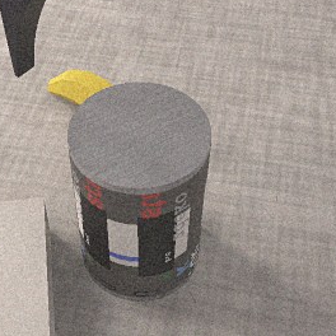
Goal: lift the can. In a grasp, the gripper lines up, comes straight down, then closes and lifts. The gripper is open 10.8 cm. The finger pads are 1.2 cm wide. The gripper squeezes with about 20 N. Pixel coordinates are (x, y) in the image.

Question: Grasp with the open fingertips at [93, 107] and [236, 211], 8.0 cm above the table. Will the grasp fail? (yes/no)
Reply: no
